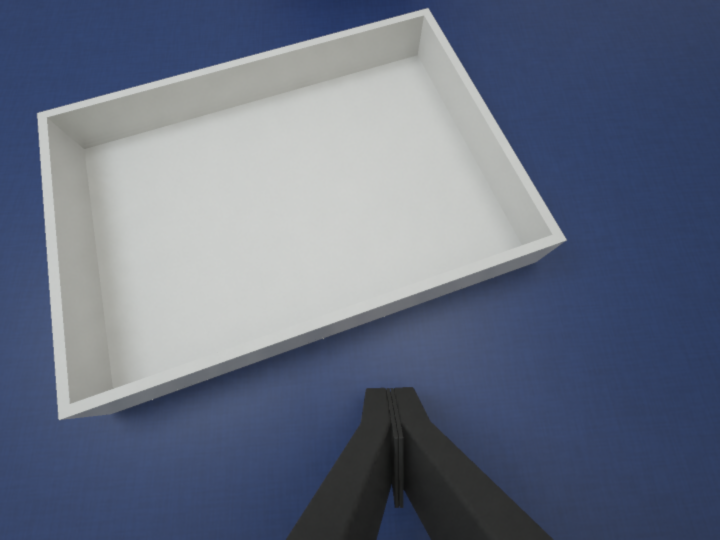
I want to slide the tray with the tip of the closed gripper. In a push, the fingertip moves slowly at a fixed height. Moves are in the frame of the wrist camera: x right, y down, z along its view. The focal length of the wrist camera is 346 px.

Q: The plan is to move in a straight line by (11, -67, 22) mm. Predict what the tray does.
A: It slides, and turns counterclockwise by about 15° (seen from above).

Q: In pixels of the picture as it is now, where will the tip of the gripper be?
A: (409, 247)

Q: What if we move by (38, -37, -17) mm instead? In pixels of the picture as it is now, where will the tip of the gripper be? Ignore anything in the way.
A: (505, 329)

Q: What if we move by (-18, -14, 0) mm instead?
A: (344, 380)
